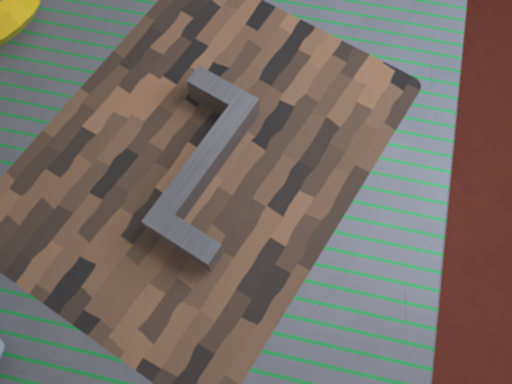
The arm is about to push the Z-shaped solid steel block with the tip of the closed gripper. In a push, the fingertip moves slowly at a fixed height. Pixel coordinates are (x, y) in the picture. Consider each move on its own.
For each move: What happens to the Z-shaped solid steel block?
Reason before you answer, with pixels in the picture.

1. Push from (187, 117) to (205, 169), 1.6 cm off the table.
Center of mass: (204, 164)
Looking along the push, its line passes 0.1 cm right of the center of mass.
That leaves almost no lever to turn it.
Answer: It slides along with almost no turn.

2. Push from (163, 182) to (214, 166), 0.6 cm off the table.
Center of mass: (204, 164)
Looking along the push, its line passes 0.1 cm right of the center of mass.
The fingertip meets that side 52° from head-on, so it slides along it, and the force ends up right of the center of mass.
That turns it counterclockwise.
Answer: It slides, and turns counterclockwise by about 15° (seen from above).

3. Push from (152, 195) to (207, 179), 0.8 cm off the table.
Center of mass: (204, 164)
Looking along the push, its line passes 1.1 cm right of the center of mass.
Pushing on the right turns it counterclockwise.
Answer: It slides, and turns counterclockwise by about 15° (seen from above).

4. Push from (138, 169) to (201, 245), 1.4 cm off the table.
Center of mass: (204, 164)
Looking along the push, its line passes 4.4 cm right of the center of mass.
Pushing on the right turns it counterclockwise.
Answer: It slides, and turns counterclockwise by about 30° (seen from above).

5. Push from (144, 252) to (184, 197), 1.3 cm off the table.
Center of mass: (204, 164)
Looking along the push, its line passes 0.3 cm right of the center of mass.
That leaves almost no lever to turn it.
Answer: It slides along with almost no turn.
